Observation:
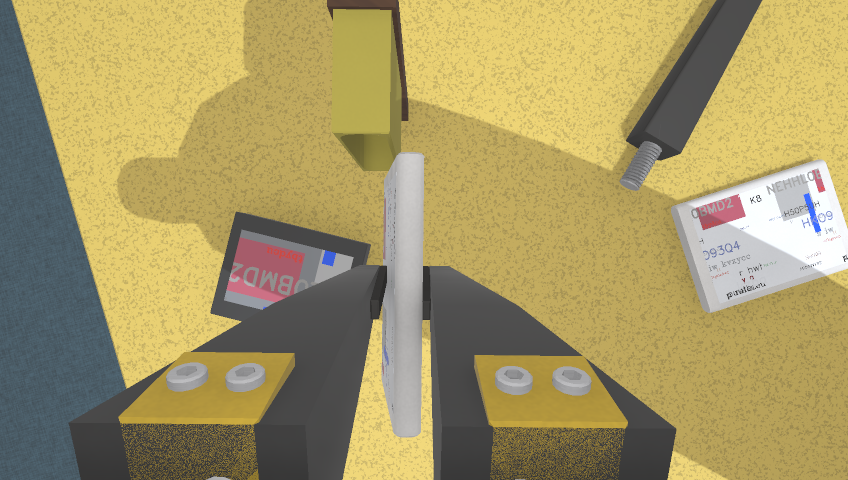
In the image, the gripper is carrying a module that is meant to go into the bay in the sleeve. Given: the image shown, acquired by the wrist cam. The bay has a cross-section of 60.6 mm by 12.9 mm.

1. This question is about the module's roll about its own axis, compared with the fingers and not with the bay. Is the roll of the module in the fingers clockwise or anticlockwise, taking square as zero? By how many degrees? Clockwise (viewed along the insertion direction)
Clockwise, 9°
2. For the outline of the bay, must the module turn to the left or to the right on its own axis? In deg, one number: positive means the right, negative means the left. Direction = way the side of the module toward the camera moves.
-9
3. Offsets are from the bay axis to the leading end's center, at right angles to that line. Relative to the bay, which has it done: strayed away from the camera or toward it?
toward
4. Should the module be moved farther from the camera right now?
Yes
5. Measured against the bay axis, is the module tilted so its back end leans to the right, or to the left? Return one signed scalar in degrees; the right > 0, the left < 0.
0
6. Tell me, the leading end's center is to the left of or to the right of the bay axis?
Right
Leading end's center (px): [401, 168]
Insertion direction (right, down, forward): [0.01, -1.00, 0.01]
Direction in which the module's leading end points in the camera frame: [0.01, -1.00, 0.01]
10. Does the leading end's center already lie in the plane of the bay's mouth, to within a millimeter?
No
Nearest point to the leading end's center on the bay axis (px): [373, 169]
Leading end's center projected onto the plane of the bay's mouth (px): [401, 155]
